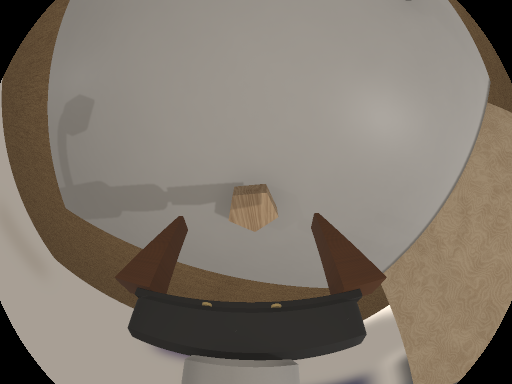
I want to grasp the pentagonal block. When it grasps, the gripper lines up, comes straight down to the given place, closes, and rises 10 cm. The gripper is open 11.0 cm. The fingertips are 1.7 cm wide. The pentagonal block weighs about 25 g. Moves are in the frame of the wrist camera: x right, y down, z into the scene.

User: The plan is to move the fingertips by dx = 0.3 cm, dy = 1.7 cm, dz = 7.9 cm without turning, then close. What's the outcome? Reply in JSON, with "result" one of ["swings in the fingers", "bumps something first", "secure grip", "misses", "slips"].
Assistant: {"result": "slips"}

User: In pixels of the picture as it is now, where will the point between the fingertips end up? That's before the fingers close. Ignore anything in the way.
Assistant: [252, 225]

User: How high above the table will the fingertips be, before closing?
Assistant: 0.4 cm

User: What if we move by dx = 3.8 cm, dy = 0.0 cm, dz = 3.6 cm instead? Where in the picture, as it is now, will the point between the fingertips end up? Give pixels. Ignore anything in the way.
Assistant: [285, 216]
